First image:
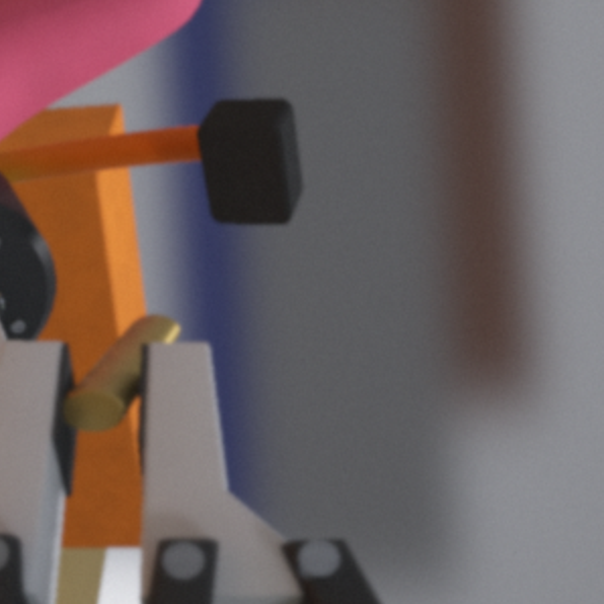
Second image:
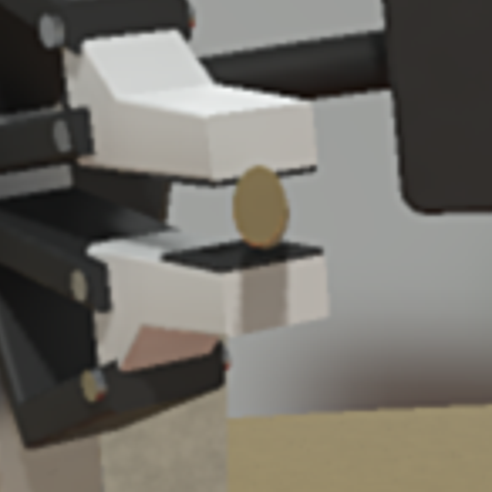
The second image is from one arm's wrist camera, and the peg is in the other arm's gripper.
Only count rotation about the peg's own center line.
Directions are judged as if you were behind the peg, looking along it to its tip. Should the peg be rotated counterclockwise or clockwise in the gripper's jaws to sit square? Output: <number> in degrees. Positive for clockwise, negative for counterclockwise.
+8
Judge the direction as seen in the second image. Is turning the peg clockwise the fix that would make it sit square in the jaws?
no
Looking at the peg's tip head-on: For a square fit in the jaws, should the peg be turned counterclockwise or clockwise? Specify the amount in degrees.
counterclockwise, 8 deg
